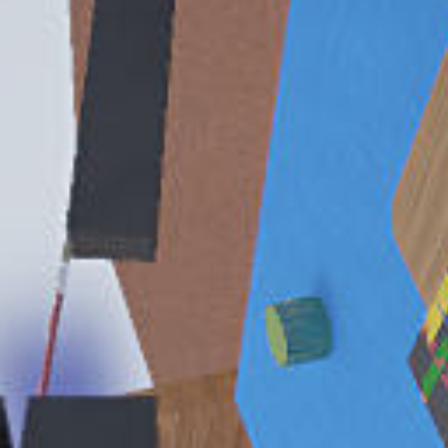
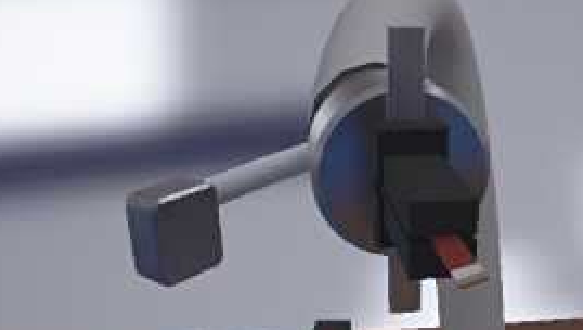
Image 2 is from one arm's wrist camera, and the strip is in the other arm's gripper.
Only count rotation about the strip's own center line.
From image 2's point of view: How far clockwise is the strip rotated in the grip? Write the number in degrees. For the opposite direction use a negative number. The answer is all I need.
-14

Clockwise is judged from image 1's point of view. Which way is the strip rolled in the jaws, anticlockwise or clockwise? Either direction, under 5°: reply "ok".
clockwise

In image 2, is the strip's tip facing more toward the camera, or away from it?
toward
